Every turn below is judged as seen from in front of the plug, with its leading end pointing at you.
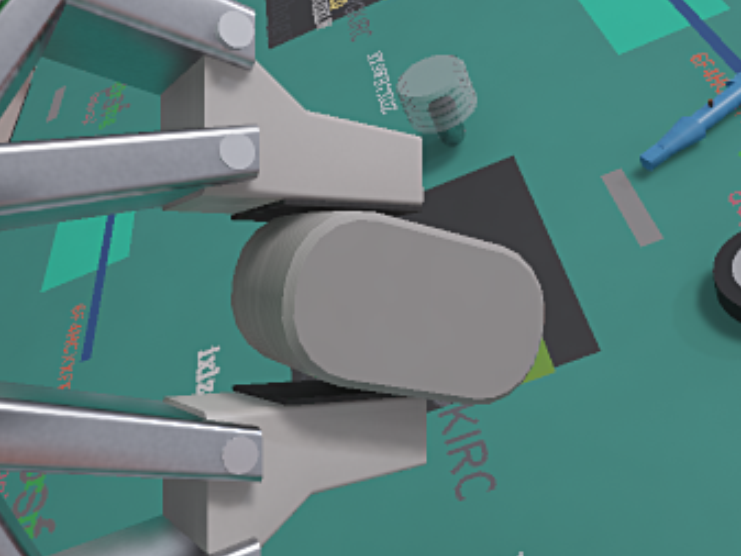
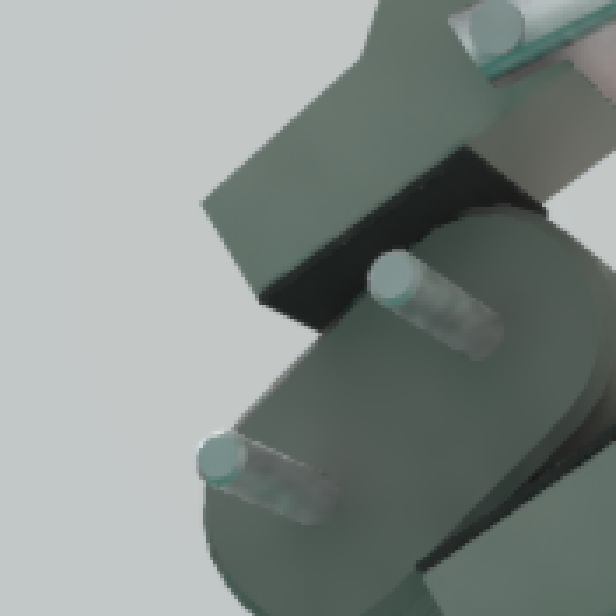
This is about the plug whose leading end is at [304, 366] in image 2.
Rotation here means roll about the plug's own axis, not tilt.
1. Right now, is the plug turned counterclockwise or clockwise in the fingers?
Counterclockwise
